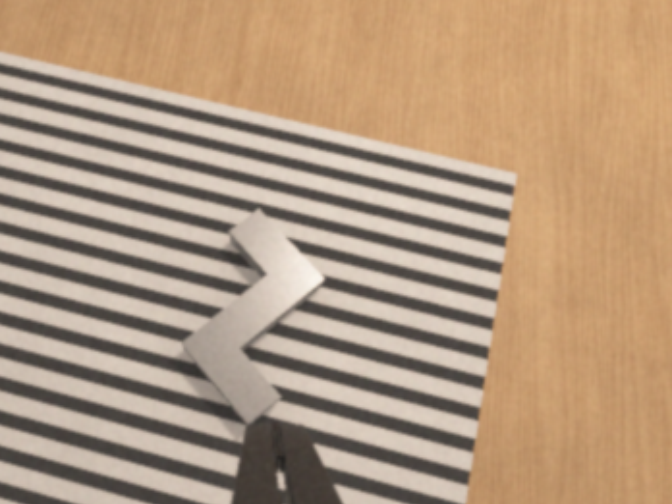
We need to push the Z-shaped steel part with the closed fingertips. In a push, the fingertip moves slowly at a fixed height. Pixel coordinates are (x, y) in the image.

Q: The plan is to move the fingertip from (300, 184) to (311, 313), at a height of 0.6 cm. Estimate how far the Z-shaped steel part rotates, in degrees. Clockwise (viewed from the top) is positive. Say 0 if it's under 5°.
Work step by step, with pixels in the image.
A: In the image, it goes mostly down.
The center of mass is at (253, 314).
The push's line passes right of the center of mass.
Pushing down, right of the center of mass, turns it clockwise.
Answer: 18
